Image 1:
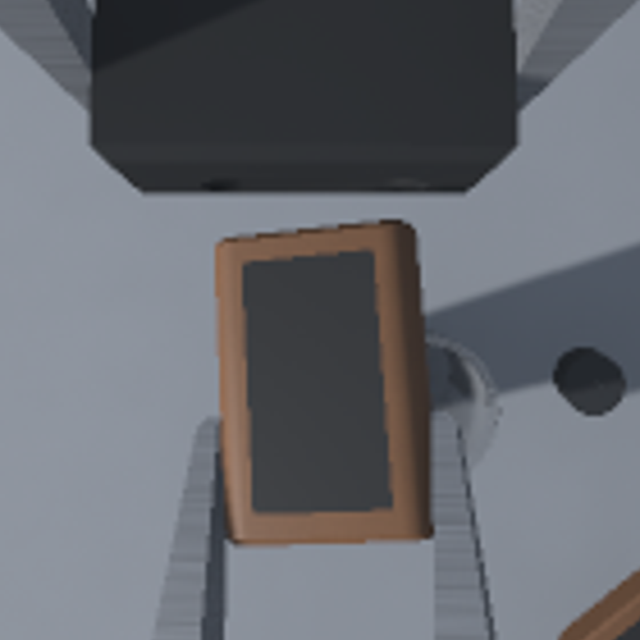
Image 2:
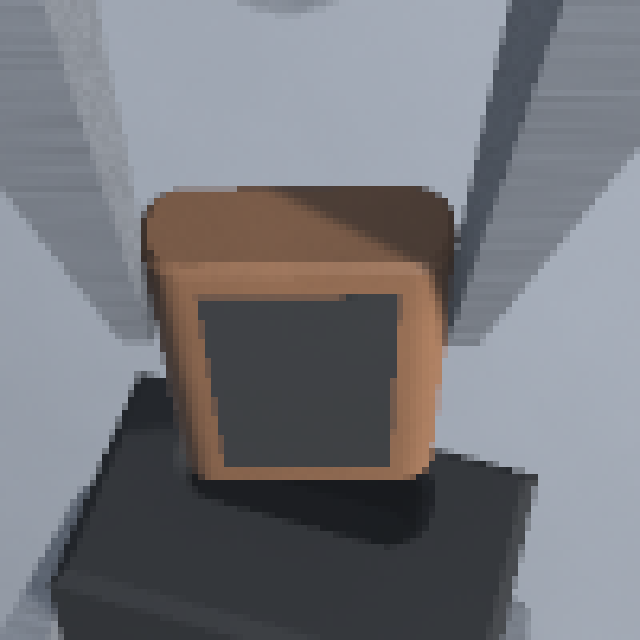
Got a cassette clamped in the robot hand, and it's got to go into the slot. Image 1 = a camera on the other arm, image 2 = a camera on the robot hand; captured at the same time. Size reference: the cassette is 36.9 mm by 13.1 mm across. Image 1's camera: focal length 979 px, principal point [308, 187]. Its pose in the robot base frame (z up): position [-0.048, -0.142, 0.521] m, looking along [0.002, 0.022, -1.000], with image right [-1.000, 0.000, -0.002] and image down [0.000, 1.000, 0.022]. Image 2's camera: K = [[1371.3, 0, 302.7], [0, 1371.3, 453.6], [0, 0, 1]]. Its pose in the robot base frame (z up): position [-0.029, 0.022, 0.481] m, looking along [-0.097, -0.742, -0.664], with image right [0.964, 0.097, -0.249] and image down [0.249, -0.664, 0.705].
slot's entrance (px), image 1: [314, 187]
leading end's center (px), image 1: [314, 233]
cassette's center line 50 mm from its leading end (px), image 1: [332, 523]
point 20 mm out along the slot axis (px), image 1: [314, 297]
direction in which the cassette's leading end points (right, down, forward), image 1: [-0.06, -0.97, 0.23]
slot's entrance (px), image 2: [304, 475]
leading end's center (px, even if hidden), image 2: [308, 444]
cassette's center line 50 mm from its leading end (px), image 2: [297, 238]
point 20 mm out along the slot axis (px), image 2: [312, 402]
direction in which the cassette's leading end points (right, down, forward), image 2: [0.03, 0.48, 0.88]
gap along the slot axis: 0.85 cm
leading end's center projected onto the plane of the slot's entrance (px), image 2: [305, 474]
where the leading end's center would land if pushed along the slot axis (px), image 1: [314, 187]

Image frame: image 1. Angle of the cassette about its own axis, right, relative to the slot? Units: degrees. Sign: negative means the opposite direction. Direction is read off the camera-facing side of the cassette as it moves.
-15

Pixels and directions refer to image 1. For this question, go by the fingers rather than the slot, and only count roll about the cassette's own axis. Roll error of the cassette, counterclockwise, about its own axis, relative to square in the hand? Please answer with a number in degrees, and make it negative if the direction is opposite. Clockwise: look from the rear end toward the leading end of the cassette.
0

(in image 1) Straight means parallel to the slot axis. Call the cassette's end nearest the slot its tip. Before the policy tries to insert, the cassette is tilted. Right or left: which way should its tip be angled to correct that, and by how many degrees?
Right, 4 degrees

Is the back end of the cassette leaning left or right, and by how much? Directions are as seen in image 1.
Right, 4°

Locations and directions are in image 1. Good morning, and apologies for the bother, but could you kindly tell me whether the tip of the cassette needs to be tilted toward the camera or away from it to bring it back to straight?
Toward

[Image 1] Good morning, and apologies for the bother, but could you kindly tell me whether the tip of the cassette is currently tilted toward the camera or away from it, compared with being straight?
Away
